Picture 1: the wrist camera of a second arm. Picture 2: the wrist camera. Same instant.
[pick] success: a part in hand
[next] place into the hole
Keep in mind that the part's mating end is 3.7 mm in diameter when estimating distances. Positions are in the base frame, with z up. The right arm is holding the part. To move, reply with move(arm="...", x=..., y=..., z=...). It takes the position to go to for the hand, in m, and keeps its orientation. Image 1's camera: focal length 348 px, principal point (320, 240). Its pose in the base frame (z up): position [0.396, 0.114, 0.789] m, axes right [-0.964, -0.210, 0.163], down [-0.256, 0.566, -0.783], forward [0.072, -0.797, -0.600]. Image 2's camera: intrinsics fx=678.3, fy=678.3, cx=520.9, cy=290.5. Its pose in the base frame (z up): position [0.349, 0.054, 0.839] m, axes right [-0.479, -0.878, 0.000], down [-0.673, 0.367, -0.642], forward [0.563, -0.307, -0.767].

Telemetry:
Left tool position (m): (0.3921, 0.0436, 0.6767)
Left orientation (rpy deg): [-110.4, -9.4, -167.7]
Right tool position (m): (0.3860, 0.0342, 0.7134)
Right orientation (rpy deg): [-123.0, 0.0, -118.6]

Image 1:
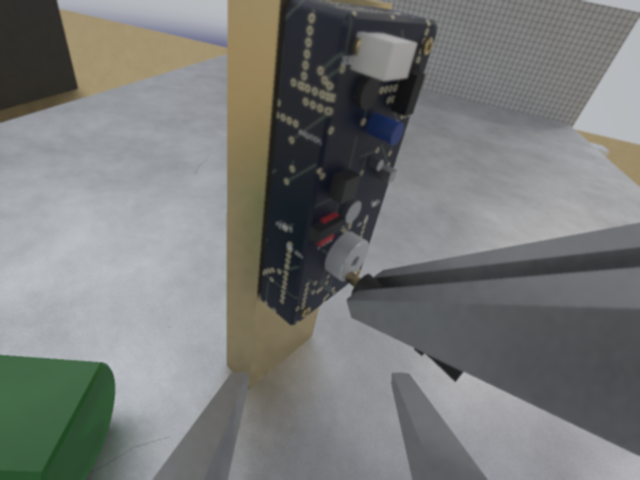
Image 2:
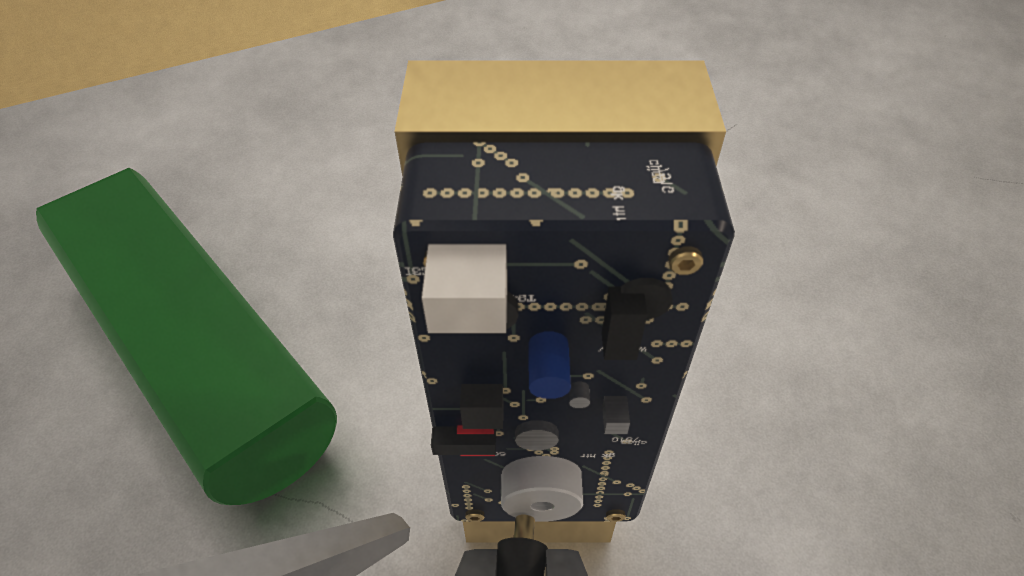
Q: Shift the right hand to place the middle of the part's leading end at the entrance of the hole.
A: move(arm="right", x=0.3851, y=0.0311, z=0.7172)
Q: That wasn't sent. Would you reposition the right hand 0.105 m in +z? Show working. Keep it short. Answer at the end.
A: Now at (0.3860, 0.0342, 0.7134)
Move by (0.0000, 0.0000, 0.1050)
x: 0.3860 + 0.0000 = 0.3860
y: 0.0342 + 0.0000 = 0.0342
z: 0.7134 + 0.1050 = 0.8184
So: move(arm="right", x=0.3860, y=0.0342, z=0.8184)
